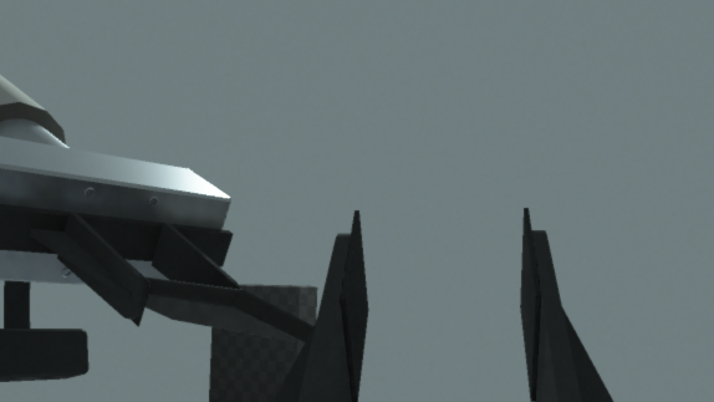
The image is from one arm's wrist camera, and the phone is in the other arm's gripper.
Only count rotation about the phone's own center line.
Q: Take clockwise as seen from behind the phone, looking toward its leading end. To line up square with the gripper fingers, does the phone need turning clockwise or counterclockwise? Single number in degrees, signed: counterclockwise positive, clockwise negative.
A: -20
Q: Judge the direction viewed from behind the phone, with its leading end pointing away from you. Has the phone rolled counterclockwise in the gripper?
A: yes
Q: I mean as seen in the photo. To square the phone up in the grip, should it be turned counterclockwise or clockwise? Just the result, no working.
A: counterclockwise
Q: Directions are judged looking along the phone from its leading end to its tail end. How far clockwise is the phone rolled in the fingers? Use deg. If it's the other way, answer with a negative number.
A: +20
